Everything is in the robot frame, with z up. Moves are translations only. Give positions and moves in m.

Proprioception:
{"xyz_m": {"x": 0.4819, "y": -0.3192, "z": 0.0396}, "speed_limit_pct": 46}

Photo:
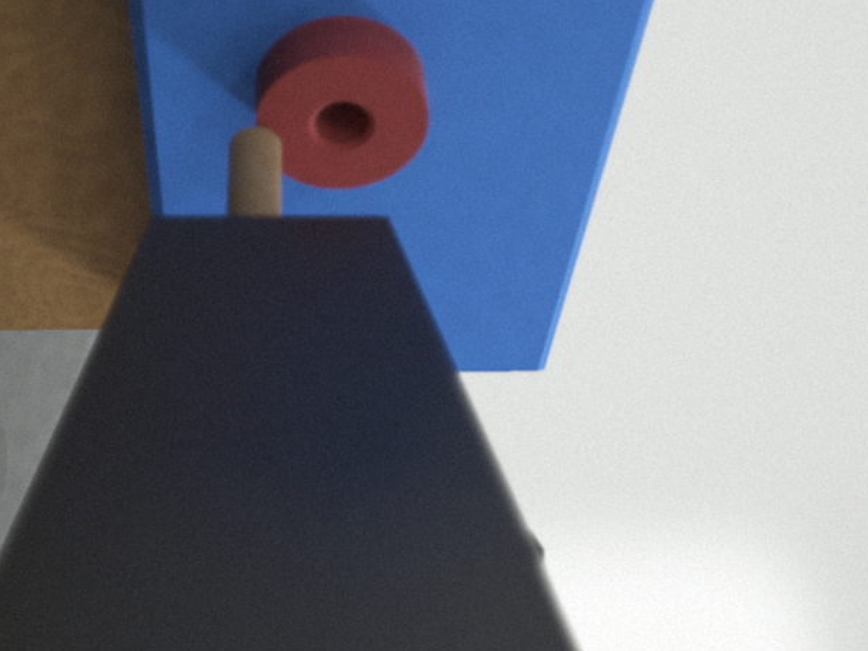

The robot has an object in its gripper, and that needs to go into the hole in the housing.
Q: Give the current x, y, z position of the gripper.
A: {"x": 0.4819, "y": -0.3192, "z": 0.0396}
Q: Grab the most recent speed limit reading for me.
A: 46%
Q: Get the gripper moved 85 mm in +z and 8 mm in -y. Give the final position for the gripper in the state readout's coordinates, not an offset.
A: {"x": 0.4819, "y": -0.3272, "z": 0.1246}
